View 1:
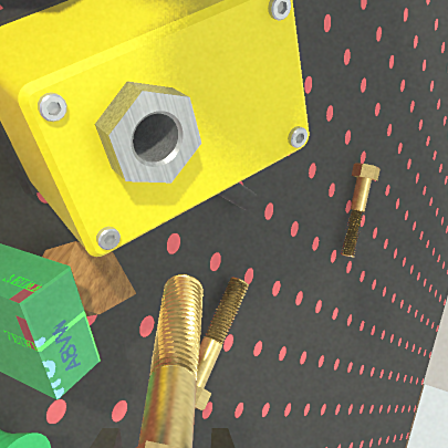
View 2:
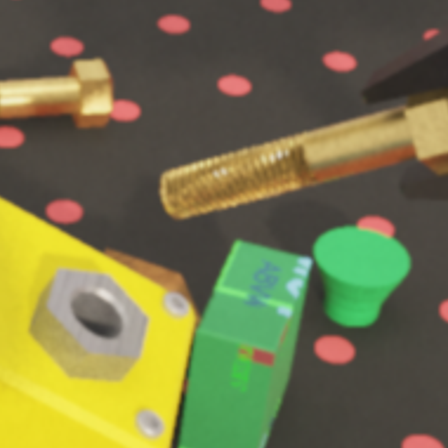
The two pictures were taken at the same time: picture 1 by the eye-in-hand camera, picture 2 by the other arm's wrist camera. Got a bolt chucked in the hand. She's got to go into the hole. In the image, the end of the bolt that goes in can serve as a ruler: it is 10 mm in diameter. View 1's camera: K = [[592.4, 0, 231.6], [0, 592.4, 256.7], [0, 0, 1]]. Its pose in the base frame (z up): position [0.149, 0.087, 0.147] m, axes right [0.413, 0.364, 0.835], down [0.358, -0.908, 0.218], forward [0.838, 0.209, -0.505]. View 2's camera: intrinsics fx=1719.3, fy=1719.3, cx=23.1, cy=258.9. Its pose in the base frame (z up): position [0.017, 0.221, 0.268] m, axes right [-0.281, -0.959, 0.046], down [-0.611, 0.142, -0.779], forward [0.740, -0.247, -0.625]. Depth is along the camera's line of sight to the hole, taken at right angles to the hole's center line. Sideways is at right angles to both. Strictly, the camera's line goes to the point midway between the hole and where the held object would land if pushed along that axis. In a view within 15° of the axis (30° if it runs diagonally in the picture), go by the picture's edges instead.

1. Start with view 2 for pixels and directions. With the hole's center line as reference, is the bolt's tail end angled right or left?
Right
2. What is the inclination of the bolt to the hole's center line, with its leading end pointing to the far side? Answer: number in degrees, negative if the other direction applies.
0
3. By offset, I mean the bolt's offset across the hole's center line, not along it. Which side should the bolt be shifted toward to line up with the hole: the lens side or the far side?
the lens side
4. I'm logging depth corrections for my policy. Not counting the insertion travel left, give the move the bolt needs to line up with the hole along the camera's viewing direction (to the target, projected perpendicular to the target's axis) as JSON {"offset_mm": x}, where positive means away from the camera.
{"offset_mm": -38.4}
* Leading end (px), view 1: (183, 290)
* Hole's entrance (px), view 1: (157, 139)
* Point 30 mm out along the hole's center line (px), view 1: (232, 193)
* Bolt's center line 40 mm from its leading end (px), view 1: (169, 413)
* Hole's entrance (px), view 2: (99, 312)
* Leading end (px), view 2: (172, 195)
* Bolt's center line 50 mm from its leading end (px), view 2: (406, 133)
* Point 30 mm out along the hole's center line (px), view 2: (182, 204)
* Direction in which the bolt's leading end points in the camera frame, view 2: [-0.81, 0.21, 0.55]
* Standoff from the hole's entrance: 4.6 mm
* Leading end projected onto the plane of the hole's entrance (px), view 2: (161, 210)
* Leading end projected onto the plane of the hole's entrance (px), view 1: (174, 280)
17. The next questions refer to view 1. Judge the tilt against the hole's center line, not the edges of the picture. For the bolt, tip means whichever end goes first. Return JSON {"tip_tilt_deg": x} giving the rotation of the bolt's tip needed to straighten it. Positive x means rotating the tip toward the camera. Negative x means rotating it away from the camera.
{"tip_tilt_deg": 22}
